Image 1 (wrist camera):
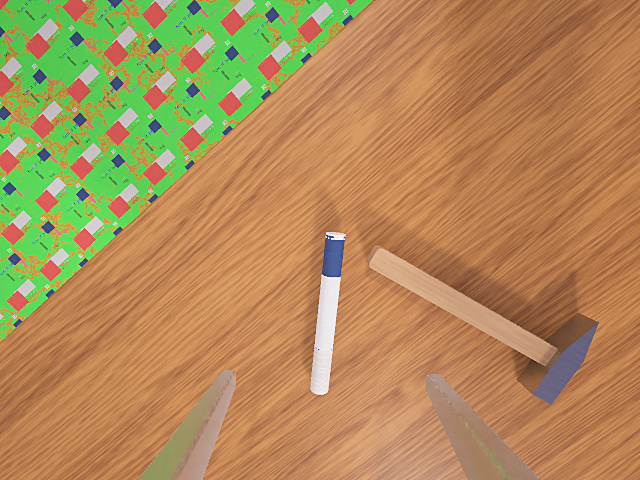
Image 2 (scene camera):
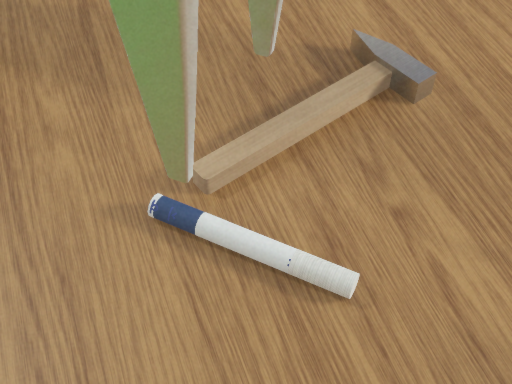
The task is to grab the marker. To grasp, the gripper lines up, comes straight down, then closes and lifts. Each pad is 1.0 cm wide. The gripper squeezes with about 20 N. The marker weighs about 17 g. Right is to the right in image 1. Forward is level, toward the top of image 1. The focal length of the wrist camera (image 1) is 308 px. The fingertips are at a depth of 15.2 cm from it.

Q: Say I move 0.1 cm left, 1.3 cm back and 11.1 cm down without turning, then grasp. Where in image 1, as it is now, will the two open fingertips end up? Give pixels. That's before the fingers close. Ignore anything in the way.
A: (268, 314) and (378, 316)

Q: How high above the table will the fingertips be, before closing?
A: 0.7 cm

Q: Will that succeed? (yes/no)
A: yes

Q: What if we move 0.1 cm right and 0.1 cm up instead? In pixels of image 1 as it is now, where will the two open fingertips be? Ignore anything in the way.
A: (237, 379) and (428, 383)

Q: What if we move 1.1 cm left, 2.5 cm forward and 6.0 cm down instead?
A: (240, 291) and (380, 294)

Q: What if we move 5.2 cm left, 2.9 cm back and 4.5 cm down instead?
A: (175, 378) and (320, 381)

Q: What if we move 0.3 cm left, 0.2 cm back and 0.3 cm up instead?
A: (227, 385) and (421, 388)

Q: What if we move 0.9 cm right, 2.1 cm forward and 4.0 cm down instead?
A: (266, 306) and (419, 310)

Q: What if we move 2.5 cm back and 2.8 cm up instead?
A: (221, 473) and (445, 477)

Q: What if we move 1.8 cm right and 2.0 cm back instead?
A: (272, 414) and (458, 417)

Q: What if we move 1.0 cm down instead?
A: (240, 366) and (419, 370)
